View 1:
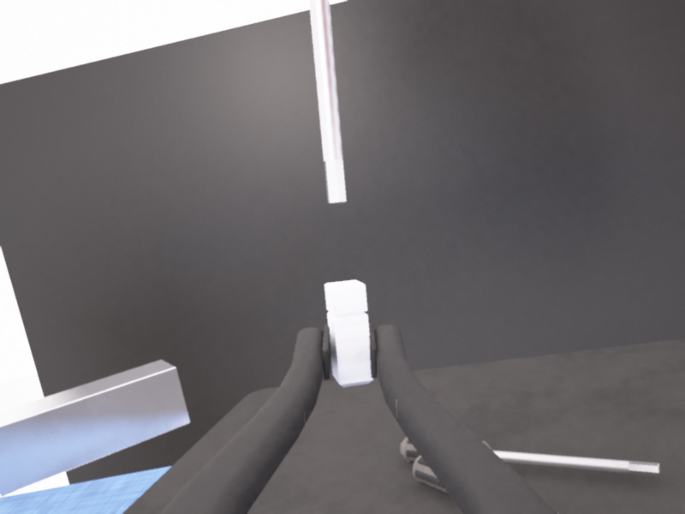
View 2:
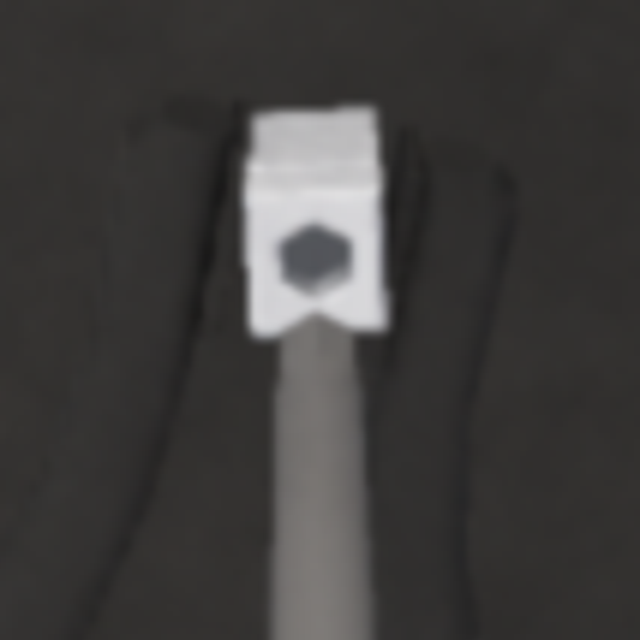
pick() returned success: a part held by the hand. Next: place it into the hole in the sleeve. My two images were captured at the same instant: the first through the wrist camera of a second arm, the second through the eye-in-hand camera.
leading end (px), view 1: [337, 203]
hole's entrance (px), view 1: [344, 283]
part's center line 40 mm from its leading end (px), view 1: [321, 28]
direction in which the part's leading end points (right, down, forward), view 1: [0.09, 0.99, 0.09]
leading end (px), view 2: [317, 346]
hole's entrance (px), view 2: [316, 263]
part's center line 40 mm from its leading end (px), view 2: [322, 574]
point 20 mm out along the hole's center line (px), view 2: [317, 351]
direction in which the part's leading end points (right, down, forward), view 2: [0.01, -0.30, 0.96]
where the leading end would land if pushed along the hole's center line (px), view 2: [316, 263]
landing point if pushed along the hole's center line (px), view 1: [344, 283]
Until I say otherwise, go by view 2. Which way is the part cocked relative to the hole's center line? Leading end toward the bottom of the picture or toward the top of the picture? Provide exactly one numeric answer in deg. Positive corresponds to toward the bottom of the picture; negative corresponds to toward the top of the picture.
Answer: 0
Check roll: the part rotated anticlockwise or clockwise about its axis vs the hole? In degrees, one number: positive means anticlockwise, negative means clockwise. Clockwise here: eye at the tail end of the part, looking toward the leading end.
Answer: 0
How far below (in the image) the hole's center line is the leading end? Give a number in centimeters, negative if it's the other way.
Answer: 0.00
